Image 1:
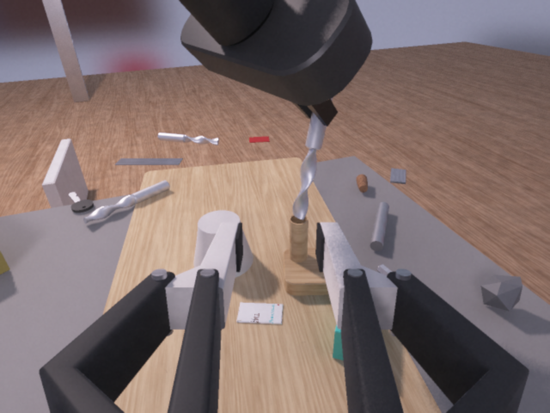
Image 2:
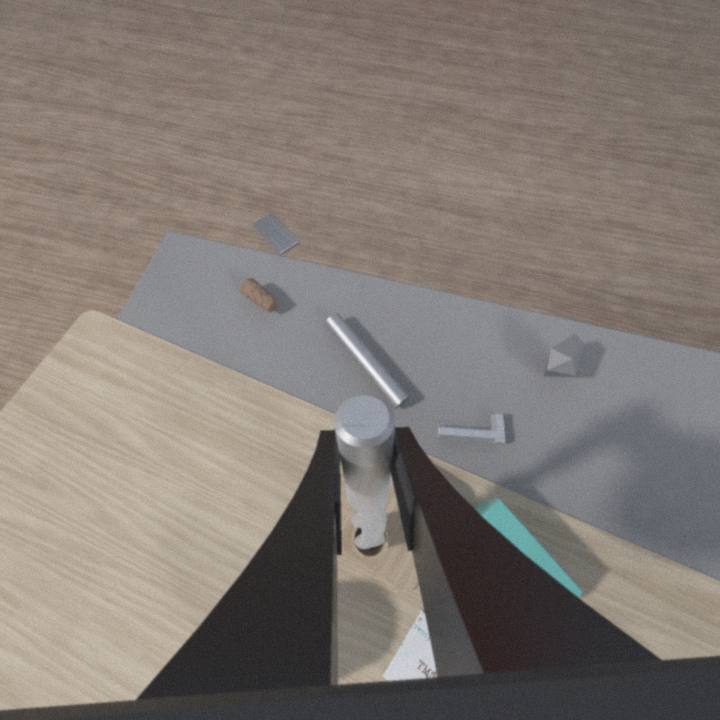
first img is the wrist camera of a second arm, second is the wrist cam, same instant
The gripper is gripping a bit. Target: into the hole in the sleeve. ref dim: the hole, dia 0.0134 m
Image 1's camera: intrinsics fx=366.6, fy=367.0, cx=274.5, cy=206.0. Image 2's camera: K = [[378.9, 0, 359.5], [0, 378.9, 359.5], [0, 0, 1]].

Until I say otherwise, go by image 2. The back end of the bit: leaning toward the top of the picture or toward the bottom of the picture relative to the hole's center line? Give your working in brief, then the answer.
Leading end at x=369, y=539
50 mm back along its center line: x=368, y=501
If it were straight, that would be at x=375, y=548
The difference has a component of 46.8 px toward the top of the picture
At about 3.57 px/mm, that's 46.8 / 3.57 = 13.1 mm
Its back end leans asin(13.1 / 50) = 15° that way, so its leading end points toward the bottom of the picture
So: up
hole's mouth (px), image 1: x=298, y=219
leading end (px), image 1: x=298, y=216
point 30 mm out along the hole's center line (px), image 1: x=299, y=186
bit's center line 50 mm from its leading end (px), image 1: x=311, y=156
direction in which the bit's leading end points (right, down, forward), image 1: [-0.17, 0.92, 0.36]
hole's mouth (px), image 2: x=369, y=538
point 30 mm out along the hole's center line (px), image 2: x=373, y=542
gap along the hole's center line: 2.5 mm
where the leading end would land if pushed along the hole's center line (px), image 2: x=369, y=539
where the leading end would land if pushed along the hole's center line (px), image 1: x=298, y=219
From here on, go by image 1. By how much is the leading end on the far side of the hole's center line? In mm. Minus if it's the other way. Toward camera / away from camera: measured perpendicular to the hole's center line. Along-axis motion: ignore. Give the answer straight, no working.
0.0
